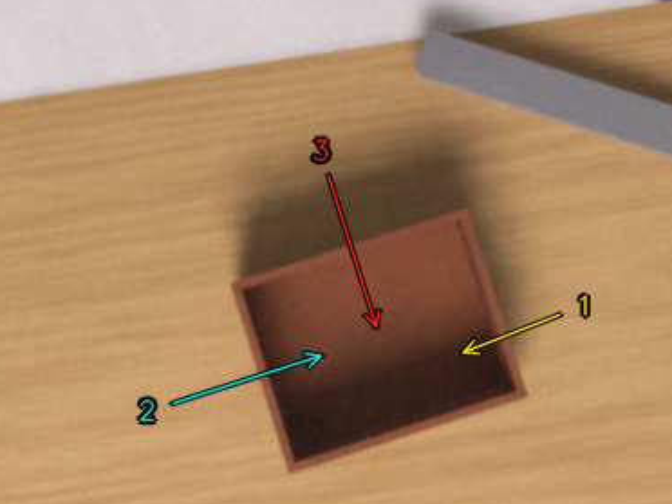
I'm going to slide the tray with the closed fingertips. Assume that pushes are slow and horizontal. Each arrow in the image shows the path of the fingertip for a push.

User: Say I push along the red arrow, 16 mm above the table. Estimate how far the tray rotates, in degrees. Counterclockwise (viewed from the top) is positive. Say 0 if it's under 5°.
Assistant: 0
